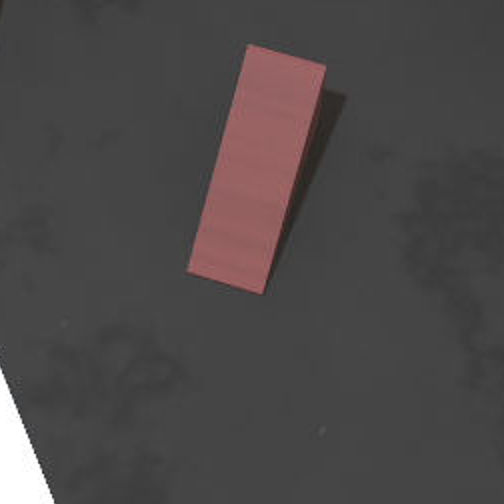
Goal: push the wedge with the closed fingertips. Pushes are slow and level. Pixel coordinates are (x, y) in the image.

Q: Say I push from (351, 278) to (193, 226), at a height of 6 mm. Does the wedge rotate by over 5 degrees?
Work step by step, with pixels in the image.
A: In the image, it goes mostly left.
The center of mass is at (263, 153). Projected to the push's height, it's at (263, 162).
The push's line passes below the center of mass.
Pushing left, below the center of mass, turns it clockwise.
Answer: Yes
